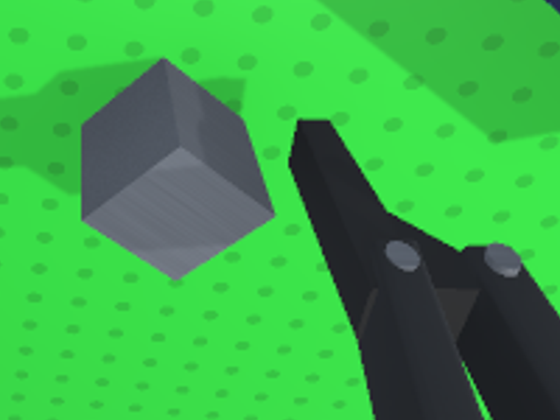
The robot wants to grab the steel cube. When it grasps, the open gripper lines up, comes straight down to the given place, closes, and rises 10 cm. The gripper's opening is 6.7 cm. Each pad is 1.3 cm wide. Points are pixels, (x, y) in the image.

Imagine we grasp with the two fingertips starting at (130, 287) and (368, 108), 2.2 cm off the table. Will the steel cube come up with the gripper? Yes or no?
Yes
